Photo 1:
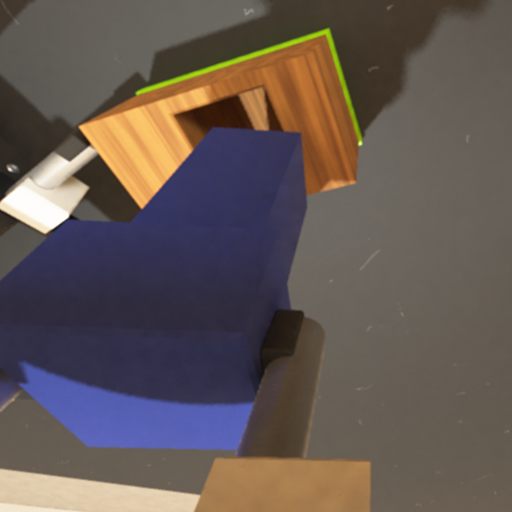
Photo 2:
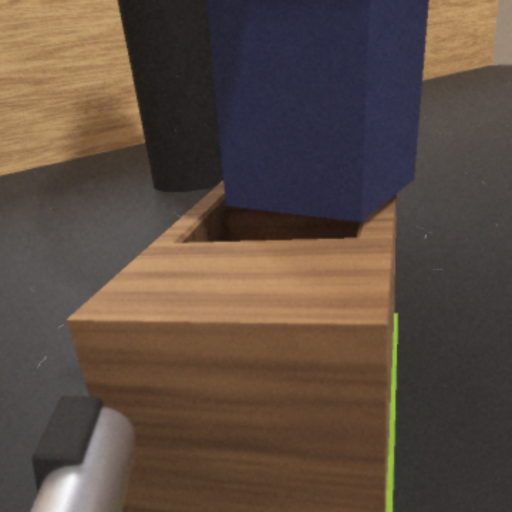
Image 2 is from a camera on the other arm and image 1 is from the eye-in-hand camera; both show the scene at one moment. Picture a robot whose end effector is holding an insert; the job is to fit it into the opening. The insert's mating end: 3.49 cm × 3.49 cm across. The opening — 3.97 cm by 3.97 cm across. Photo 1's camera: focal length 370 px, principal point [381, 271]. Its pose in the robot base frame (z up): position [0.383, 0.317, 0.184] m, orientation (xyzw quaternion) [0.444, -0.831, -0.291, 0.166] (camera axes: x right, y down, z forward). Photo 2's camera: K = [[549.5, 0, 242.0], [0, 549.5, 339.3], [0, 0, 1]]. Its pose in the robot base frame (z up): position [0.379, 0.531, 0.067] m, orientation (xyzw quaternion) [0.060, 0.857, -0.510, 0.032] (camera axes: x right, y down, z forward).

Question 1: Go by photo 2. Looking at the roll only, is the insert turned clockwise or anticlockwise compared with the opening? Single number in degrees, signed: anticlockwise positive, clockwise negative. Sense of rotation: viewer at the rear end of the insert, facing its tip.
-18.4

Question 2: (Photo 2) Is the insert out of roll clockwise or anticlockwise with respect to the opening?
Clockwise

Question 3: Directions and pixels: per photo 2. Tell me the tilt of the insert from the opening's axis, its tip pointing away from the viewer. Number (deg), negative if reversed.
1.8

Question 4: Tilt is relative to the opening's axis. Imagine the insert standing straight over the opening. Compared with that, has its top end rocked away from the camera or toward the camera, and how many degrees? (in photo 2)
Toward the camera, 1.8 degrees.

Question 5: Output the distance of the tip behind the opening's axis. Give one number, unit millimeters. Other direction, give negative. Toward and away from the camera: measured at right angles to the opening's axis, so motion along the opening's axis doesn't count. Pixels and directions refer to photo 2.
4.4

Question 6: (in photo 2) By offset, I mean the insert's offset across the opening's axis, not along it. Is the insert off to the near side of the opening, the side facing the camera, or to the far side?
far
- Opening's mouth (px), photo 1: [241, 149]
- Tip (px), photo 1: [263, 170]
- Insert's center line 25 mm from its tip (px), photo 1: [248, 200]
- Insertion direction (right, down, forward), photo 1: [-0.02, -0.63, 0.78]
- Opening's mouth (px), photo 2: [280, 212]
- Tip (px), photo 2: [322, 192]
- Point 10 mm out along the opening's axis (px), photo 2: [276, 171]
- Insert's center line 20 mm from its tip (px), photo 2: [322, 105]
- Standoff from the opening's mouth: 2.8 mm
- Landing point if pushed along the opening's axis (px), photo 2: [323, 203]
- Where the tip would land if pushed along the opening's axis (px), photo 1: [265, 167]

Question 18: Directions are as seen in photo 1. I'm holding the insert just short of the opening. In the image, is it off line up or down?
down

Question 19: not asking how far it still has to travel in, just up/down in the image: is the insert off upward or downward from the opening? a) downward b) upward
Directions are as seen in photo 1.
a
